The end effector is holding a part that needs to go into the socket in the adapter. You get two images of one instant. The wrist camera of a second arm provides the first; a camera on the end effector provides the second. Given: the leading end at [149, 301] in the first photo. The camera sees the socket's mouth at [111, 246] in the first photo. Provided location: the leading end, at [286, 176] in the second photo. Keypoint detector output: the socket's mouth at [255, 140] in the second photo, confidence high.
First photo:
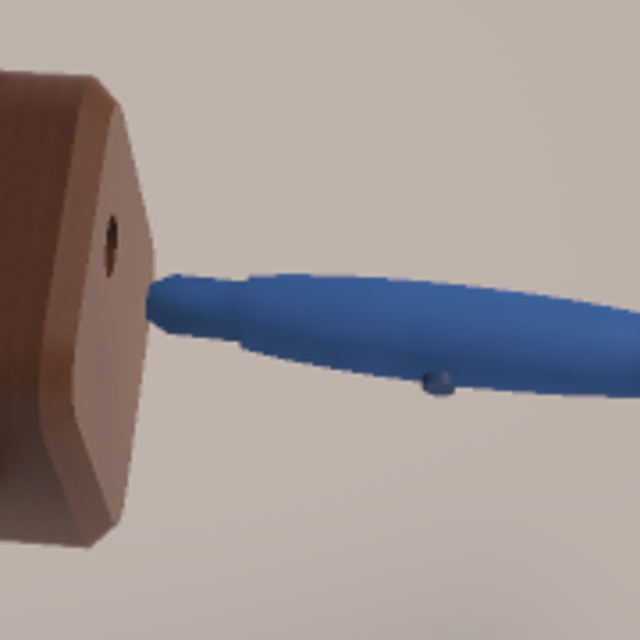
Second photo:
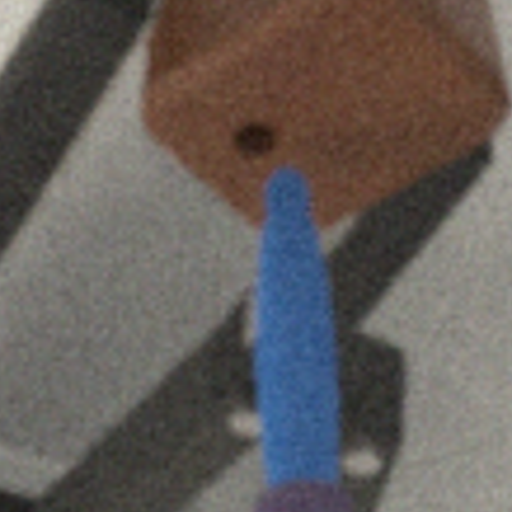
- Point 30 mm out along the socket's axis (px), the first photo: [578, 277]
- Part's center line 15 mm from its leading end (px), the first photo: [380, 327]
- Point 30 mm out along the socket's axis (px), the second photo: [255, 411]
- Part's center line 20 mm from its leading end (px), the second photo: [295, 359]
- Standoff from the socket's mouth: 0.3 cm
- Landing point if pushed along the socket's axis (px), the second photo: [286, 155]
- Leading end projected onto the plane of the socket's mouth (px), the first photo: [106, 298]

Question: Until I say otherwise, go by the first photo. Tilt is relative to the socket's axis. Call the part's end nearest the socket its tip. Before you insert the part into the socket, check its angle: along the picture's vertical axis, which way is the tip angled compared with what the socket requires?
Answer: Up

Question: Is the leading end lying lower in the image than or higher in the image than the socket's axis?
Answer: Lower

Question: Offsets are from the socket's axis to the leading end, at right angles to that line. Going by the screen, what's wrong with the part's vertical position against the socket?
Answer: It's low

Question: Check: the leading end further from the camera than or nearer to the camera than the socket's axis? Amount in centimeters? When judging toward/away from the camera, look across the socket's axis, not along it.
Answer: 0.1 cm nearer

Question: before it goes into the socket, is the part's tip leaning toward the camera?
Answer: no

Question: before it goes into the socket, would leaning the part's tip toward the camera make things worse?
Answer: no

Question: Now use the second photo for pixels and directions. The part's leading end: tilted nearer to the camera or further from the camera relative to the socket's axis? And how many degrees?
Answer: 2.7° nearer

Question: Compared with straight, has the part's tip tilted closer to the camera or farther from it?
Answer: Closer to the camera.
